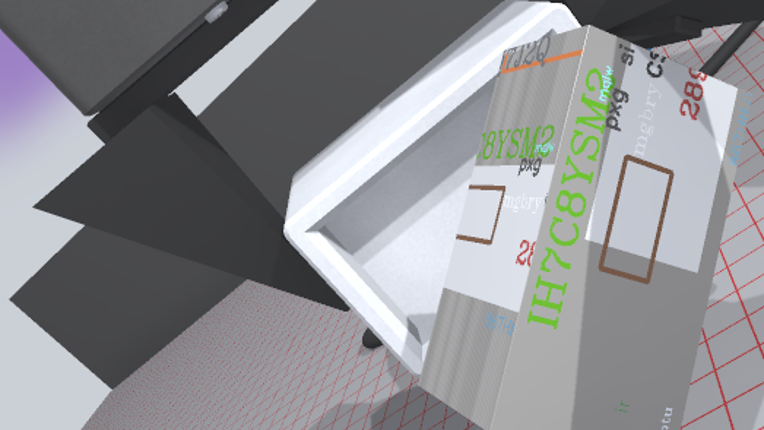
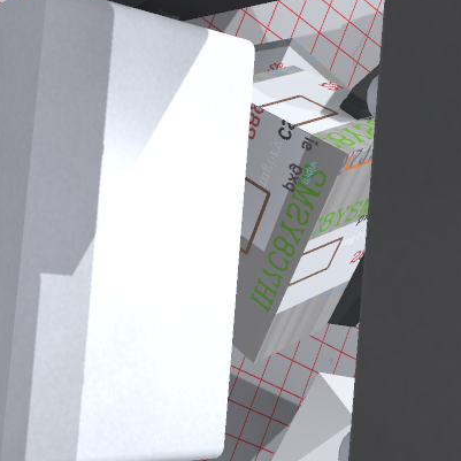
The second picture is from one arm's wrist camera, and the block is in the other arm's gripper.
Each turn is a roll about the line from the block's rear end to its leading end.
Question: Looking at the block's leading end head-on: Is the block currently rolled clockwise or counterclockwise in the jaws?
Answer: Counterclockwise

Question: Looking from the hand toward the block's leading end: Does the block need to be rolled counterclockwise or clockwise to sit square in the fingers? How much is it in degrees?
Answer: 9° counterclockwise
